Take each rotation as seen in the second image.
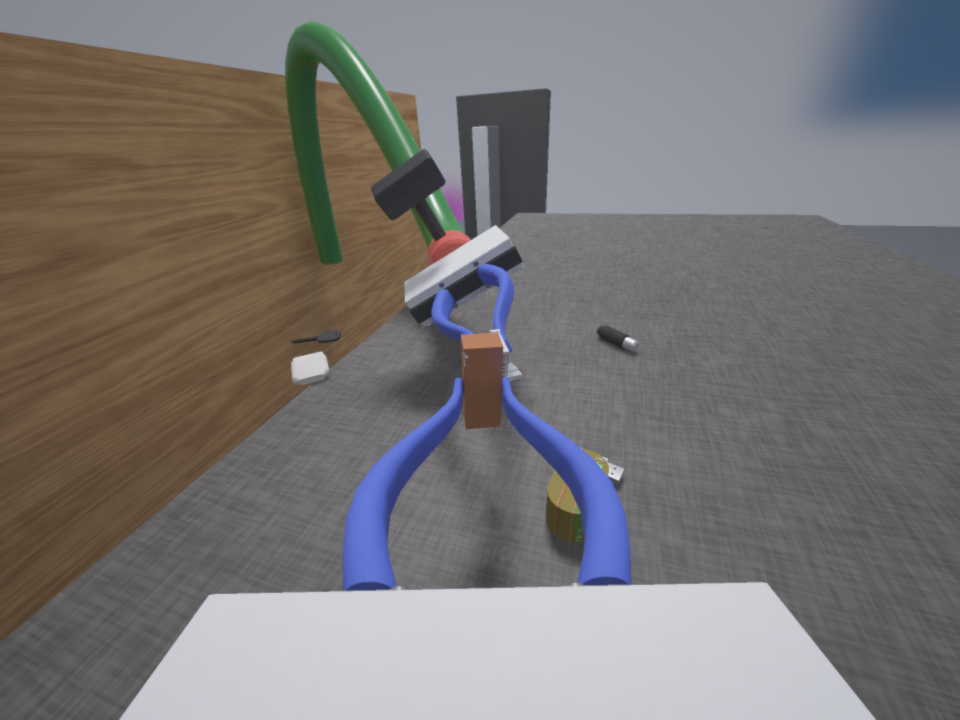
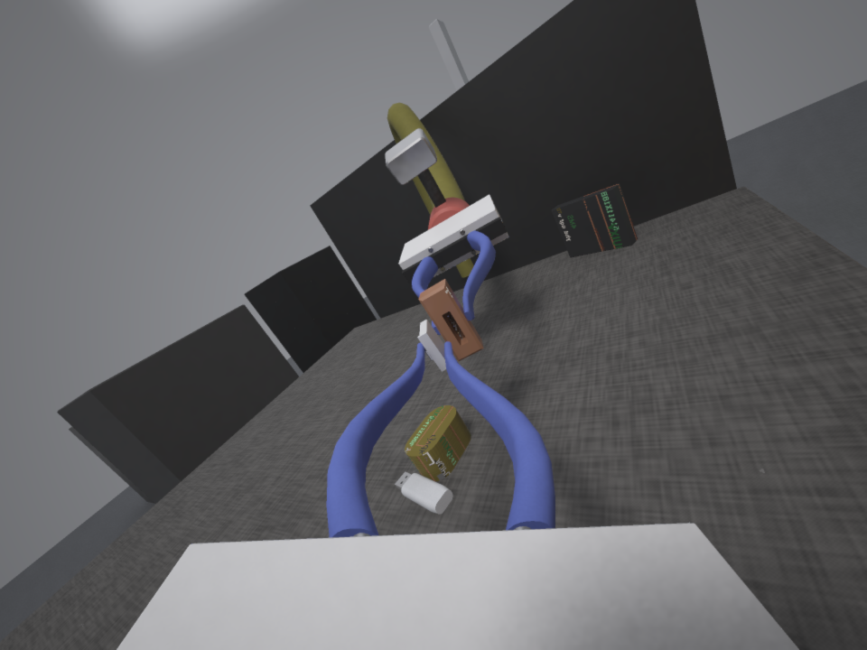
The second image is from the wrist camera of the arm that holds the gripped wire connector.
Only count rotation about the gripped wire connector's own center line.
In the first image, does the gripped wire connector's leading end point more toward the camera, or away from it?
Toward
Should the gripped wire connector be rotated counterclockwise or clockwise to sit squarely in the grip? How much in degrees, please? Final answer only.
30° clockwise
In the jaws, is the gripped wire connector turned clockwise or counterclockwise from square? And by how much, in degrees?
30° counterclockwise
